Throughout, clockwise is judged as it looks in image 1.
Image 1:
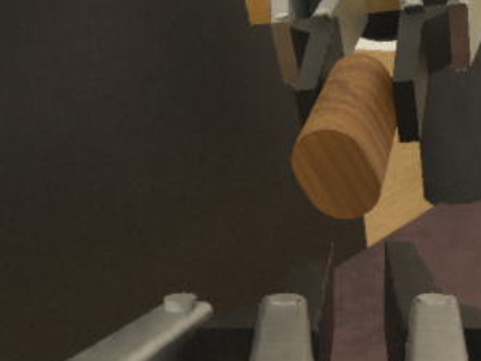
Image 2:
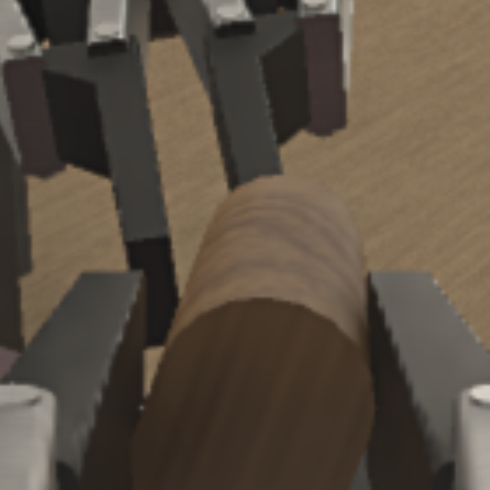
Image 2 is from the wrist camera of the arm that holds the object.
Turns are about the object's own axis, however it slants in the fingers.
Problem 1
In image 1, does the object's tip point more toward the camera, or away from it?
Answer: toward
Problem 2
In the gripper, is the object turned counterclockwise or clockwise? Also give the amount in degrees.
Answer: 19.8° counterclockwise
